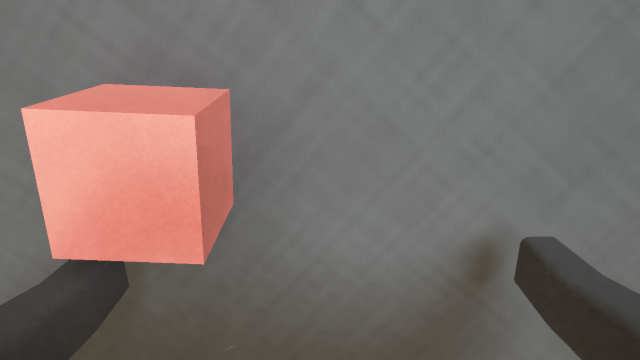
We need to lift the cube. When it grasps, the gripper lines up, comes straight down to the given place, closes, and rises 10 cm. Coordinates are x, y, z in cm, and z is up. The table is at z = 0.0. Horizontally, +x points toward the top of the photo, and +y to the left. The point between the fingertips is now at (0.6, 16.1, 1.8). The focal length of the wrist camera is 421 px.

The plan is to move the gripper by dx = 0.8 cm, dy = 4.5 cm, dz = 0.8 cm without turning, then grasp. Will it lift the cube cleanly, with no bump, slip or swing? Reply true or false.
true

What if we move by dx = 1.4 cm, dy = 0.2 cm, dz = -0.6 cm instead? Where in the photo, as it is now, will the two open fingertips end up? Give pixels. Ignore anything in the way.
(118, 211) and (506, 204)
